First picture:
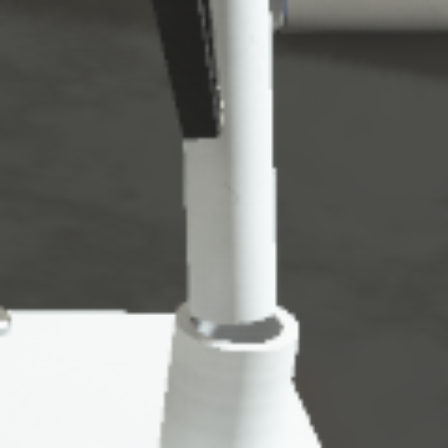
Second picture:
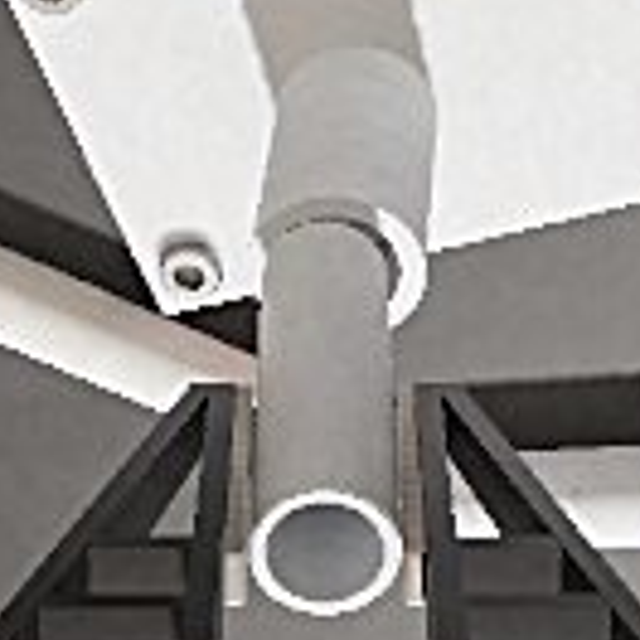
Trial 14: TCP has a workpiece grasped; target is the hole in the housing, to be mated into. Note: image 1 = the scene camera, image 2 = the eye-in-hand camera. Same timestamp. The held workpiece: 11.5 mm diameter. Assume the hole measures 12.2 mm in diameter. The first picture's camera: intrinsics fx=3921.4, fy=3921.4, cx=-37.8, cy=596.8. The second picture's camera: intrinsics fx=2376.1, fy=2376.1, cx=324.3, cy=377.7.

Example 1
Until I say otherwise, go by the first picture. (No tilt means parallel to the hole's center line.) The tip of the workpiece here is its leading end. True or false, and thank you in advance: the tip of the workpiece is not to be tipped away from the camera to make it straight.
False

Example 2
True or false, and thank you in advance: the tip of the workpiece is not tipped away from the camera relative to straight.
True

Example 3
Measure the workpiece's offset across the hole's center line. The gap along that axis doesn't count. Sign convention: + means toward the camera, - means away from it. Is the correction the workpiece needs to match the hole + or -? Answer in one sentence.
The correction is -.

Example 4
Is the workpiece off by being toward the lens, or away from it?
Toward the lens, 0.8 mm.

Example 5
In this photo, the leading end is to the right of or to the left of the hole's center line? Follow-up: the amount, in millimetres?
left, 0.8 mm

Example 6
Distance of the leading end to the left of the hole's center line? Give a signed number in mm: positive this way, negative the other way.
0.8
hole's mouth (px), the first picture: [237, 322]
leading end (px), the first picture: [233, 309]
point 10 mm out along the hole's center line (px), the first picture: [246, 254]
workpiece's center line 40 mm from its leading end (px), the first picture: [224, 13]
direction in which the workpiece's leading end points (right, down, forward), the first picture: [0.06, 0.91, 0.41]
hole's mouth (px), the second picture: [336, 270]
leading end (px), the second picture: [324, 278]
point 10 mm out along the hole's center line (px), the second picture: [326, 336]
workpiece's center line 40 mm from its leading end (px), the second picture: [324, 515]
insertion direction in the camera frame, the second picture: [0.09, -0.63, 0.77]
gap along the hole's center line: 2.3 mm
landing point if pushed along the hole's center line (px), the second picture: [327, 263]
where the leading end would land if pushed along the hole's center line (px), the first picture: [230, 324]
